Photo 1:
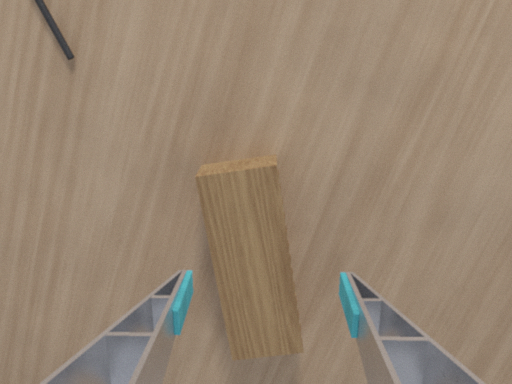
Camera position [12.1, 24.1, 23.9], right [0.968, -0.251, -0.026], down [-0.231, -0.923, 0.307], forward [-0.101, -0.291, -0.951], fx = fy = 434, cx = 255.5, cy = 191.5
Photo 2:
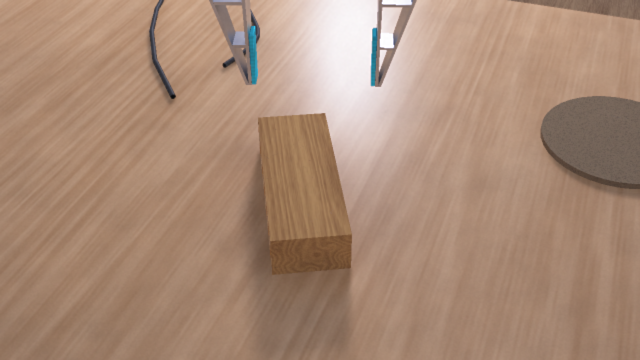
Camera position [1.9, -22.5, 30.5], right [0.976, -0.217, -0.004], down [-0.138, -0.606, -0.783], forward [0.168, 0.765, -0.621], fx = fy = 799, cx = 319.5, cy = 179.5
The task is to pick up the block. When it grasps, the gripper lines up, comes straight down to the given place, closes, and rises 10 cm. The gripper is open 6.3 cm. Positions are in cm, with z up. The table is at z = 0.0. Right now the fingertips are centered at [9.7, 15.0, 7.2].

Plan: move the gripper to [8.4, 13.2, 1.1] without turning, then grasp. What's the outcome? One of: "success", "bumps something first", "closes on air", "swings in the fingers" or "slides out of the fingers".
success
